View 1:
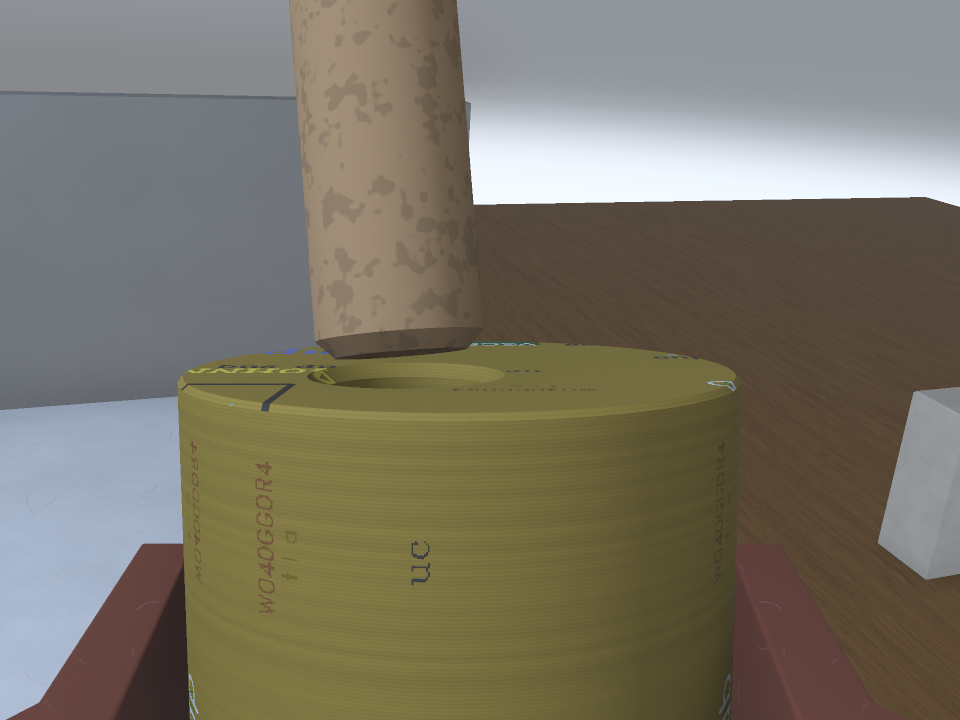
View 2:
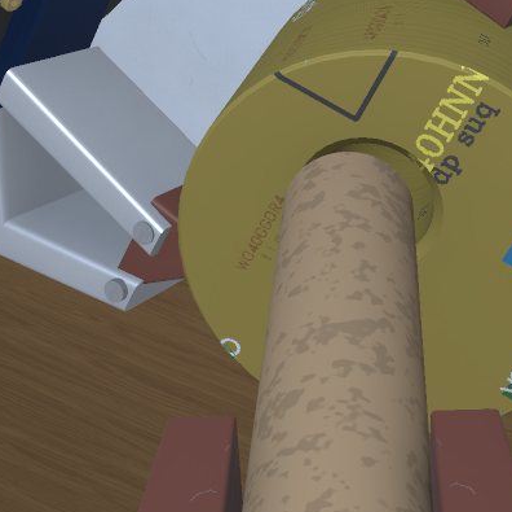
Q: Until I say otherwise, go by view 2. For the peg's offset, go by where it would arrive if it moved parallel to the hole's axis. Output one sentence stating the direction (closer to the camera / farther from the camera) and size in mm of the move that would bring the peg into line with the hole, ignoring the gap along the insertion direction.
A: Move it 0.7 mm farther from the camera.

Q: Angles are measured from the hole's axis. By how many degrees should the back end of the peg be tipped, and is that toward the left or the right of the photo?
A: 9°, toward the left.

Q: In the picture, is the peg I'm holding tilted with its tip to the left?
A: Yes

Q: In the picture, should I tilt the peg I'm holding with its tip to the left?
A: No

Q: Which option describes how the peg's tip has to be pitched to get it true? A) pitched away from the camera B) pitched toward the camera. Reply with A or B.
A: B

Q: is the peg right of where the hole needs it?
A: no
